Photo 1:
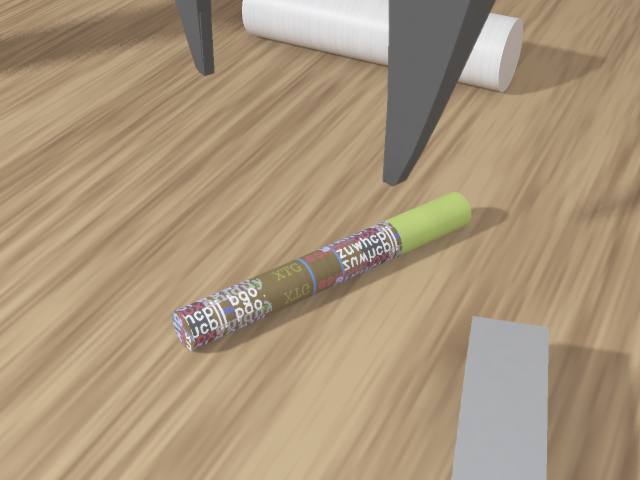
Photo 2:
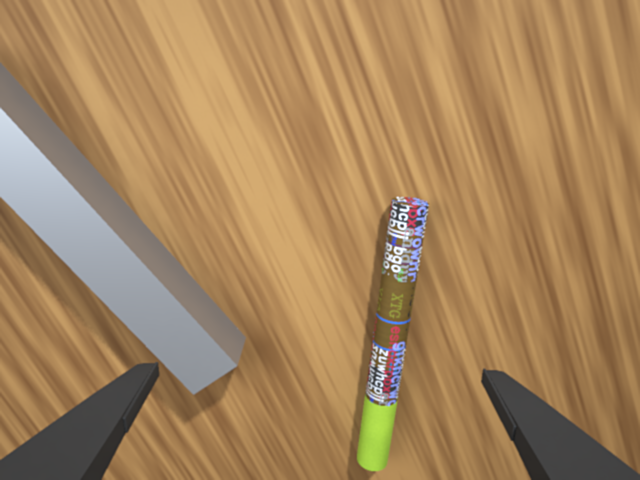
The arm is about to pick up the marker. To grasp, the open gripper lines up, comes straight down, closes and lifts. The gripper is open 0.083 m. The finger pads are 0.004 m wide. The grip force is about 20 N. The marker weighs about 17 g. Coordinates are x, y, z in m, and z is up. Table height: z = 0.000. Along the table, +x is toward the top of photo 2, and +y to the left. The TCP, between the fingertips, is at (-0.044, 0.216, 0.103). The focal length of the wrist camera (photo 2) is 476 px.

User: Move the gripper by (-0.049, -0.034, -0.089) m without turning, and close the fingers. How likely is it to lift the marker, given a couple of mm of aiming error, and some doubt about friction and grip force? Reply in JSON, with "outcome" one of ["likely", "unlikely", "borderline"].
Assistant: {"outcome": "unlikely"}
